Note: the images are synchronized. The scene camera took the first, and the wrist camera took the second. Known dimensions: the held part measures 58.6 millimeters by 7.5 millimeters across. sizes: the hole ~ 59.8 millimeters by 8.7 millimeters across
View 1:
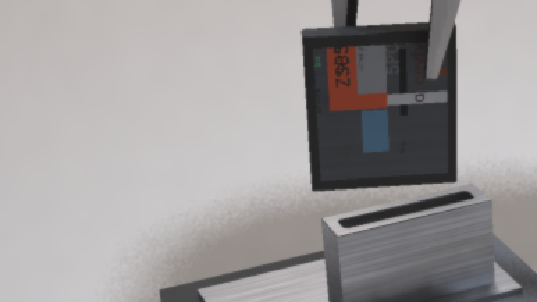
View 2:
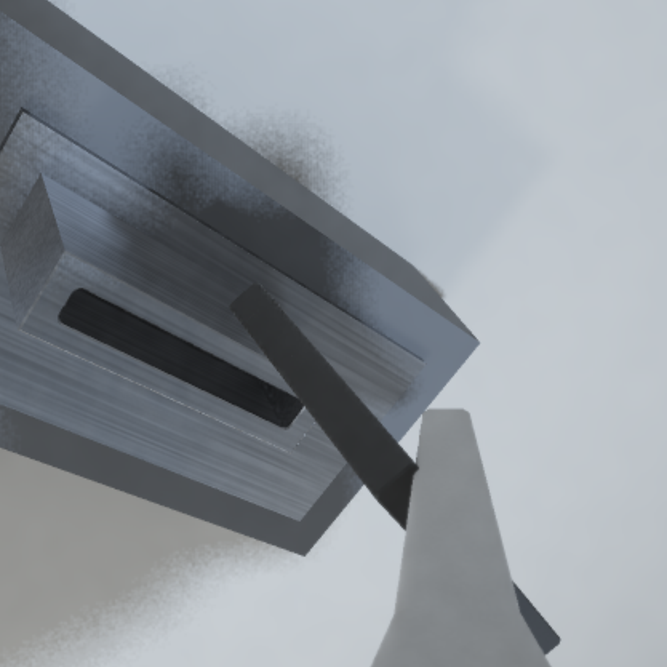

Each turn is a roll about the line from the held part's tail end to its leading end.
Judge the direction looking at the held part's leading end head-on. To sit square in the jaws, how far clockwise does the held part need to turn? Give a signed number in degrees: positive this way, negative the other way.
-29.1
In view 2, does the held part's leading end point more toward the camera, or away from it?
Away
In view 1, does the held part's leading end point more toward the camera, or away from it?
Away
